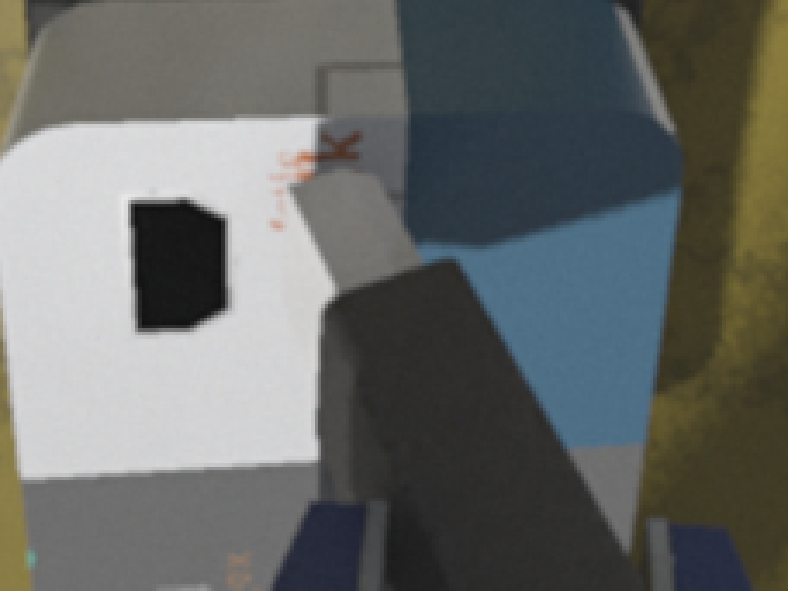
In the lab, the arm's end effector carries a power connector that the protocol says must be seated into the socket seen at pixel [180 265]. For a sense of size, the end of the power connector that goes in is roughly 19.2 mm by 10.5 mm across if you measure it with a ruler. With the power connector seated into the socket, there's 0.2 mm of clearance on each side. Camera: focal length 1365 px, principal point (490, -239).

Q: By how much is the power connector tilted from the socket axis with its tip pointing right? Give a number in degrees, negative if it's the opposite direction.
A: -20

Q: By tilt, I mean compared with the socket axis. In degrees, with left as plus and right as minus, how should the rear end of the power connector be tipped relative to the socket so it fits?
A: +20°

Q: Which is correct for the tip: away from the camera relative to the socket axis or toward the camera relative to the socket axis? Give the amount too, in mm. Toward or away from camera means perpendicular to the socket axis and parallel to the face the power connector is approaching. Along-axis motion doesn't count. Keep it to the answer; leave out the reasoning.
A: 8 mm toward

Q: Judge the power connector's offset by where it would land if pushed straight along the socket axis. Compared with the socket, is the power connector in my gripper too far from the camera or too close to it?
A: It's too close to the camera.

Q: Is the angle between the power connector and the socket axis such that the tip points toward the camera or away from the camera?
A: toward

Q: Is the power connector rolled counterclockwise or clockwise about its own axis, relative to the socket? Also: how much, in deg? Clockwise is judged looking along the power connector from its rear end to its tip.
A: 0 deg

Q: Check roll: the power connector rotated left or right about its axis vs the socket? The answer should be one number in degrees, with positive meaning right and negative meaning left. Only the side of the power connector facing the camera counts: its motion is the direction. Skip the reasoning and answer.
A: 0
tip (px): (328, 231)
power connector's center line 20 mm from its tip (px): (400, 379)
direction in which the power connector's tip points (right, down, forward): [-0.45, -0.48, 0.75]
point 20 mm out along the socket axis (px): (163, 411)
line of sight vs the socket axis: 43 deg
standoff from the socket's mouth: 4 mm
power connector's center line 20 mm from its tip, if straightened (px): (332, 376)
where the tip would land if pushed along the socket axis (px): (328, 209)
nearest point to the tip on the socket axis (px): (177, 289)
